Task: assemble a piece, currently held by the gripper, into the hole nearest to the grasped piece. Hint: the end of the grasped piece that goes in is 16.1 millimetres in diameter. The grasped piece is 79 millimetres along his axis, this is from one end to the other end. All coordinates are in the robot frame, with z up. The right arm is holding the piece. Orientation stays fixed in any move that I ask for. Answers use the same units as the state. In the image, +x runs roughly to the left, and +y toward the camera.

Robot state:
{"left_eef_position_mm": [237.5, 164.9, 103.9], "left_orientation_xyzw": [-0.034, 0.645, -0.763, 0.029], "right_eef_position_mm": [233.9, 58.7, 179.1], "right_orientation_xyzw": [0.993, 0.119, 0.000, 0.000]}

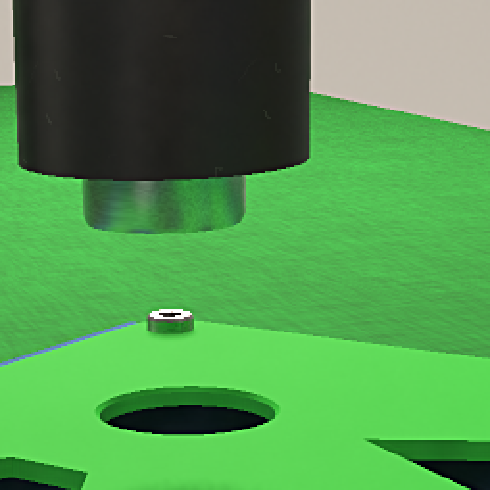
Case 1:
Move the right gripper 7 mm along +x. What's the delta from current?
[7.0, 0.0, 0.0]
